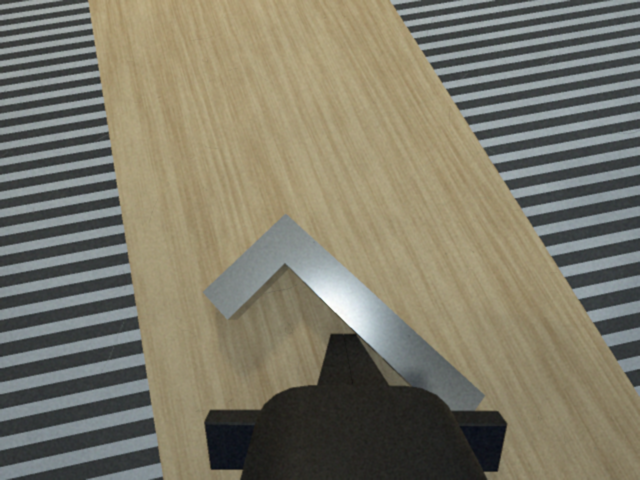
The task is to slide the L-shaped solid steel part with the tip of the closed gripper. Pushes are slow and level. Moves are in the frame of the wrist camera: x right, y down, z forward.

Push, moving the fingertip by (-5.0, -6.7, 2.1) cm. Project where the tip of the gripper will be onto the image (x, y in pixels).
(258, 225)

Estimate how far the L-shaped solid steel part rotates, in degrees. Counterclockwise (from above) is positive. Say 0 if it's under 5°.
-13
